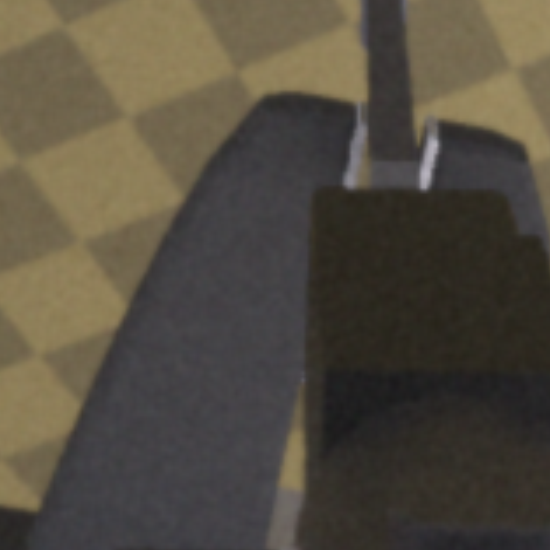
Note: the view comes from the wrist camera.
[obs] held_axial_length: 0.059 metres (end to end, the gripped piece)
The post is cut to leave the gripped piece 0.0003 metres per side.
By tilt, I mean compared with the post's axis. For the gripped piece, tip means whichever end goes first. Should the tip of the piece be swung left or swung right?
It should be swung right.

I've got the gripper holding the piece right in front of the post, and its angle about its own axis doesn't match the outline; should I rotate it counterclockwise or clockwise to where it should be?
Rotate it 3° counterclockwise.

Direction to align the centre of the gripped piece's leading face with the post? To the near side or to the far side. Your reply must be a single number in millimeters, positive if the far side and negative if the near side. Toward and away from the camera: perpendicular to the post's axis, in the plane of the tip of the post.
4.1

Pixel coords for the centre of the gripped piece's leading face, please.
x=403, y=312

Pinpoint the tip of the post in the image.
x=395, y=211

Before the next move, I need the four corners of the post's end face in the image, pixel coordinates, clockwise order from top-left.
x=369, y=161, x=419, y=160, x=419, y=261, x=371, y=262

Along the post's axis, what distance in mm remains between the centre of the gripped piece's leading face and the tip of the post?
28.9 mm

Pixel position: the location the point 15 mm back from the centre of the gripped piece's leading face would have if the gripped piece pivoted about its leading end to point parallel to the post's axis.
x=409, y=420

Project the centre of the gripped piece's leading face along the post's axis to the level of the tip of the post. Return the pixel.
x=394, y=161

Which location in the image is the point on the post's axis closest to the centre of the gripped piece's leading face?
x=404, y=371

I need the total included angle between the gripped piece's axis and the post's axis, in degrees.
3
